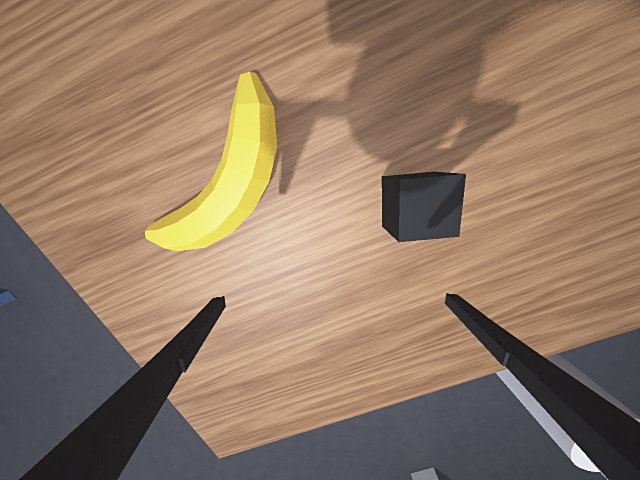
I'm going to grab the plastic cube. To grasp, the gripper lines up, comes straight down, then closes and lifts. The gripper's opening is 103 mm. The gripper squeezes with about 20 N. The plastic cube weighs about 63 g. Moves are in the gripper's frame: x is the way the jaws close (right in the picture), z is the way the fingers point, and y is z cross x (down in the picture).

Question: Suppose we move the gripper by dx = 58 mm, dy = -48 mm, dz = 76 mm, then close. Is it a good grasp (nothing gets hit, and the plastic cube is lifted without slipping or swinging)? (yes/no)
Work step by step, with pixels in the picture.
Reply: Open fingertips: [336, 182] and [479, 182]
Their height above the table: 19 mm
Way in: clear.
The fingers overlap it by 22 mm from their tips.
Width at the pads: 41 mm
Once gripped, the pads press on it about 5° from head-on.
Weight: about 63 g
Center of mass: [417, 204], 16 mm horizontally from the middle of where it's gripped
The pads can hold that.
Answer: yes

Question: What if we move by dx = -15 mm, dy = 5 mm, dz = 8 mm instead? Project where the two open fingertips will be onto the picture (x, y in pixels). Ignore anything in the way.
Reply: [203, 300] and [406, 297]

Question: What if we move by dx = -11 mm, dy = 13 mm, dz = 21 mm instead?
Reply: [221, 299] and [402, 297]
